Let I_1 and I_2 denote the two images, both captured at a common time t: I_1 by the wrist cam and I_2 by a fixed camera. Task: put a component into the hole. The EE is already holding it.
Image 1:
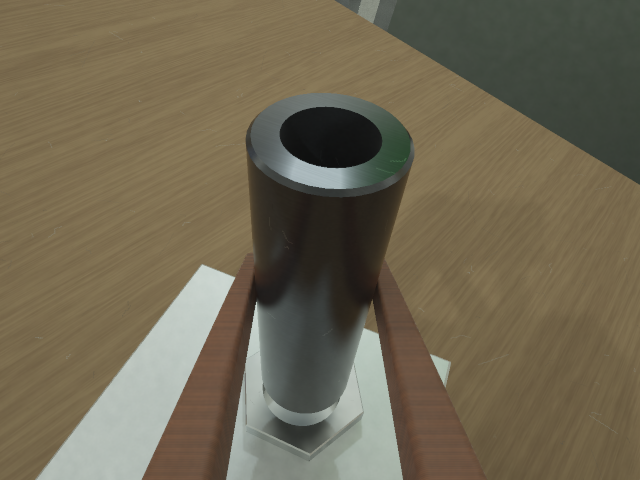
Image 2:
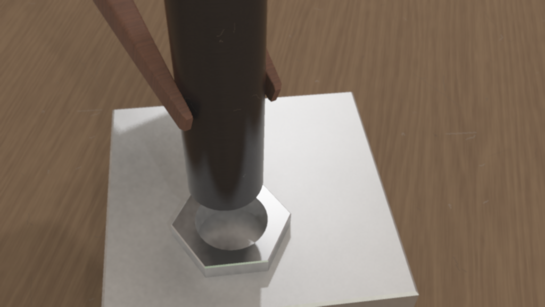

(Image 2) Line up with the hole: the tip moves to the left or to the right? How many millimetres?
Right, 1.4 mm
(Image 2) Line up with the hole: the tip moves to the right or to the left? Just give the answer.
Right
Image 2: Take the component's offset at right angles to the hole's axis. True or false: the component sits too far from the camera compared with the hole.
True
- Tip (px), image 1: (305,369)
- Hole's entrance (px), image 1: (302,385)
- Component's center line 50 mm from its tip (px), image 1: (317,258)
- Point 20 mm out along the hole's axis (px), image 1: (305,356)
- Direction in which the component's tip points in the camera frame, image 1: [-0.06, 0.66, 0.75]
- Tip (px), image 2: (225,180)
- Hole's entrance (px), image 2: (231,218)
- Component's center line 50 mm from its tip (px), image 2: (219,60)
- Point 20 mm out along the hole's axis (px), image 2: (230,182)
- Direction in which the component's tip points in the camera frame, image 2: [-0.03, 0.66, 0.75]
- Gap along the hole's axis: 18.2 mm
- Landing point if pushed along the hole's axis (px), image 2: (227,212)
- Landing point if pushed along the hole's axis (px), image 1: (302,394)
